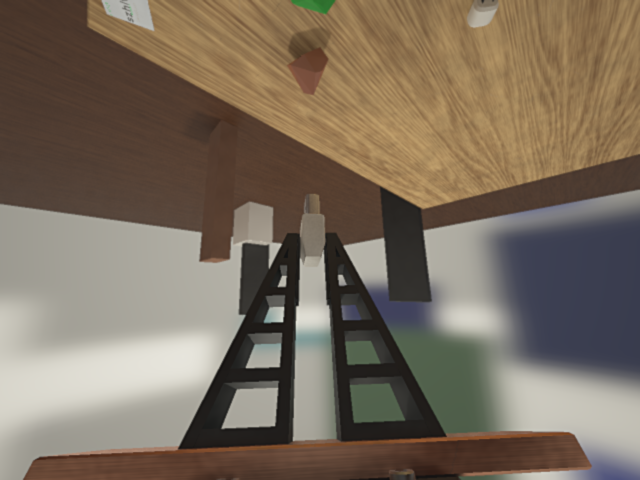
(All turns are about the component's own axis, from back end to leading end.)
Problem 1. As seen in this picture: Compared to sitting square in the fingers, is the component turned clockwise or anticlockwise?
clockwise
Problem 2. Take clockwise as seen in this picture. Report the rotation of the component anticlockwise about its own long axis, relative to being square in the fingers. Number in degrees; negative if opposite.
-7
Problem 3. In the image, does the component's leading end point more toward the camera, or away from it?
away
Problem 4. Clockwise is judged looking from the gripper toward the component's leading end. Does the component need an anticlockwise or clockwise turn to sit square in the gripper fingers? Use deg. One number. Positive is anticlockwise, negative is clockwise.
+7
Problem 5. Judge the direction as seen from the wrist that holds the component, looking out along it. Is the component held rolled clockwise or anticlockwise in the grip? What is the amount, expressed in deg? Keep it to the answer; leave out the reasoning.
clockwise, 7°
